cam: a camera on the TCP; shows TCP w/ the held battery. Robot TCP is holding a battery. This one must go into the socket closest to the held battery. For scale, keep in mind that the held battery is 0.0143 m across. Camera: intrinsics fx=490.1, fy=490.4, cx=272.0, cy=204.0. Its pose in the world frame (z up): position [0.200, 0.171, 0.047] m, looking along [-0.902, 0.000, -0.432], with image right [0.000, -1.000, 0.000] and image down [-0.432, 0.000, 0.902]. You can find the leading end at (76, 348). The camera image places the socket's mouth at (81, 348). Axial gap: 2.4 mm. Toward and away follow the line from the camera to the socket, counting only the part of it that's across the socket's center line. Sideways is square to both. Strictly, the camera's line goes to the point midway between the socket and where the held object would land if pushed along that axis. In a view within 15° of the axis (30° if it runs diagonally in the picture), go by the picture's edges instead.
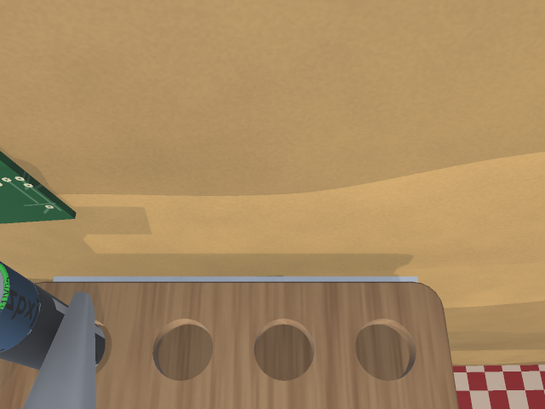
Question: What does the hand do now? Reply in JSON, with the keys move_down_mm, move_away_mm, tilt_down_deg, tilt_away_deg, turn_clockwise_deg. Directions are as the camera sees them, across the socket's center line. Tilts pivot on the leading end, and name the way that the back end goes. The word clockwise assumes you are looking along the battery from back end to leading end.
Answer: {"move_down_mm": -0.3, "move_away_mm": -0.2, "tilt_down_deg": 0, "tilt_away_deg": 0, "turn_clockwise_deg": 0}
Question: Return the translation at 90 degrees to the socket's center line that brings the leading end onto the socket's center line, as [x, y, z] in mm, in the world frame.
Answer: [0.0, -0.3, -0.2]
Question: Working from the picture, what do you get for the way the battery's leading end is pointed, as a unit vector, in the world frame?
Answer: [-1.00, 0.00, 0.00]
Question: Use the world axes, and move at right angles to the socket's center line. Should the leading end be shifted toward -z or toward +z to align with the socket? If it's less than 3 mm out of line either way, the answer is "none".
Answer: none
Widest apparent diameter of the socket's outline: 66 px
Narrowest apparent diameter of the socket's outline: 56 px
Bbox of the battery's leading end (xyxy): [47, 319, 105, 378]
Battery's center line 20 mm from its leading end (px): (42, 332)
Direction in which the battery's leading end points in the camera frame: [0.00, 0.43, 0.90]
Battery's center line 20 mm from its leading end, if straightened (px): (42, 332)
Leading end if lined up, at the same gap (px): (78, 347)
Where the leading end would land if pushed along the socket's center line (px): (80, 349)
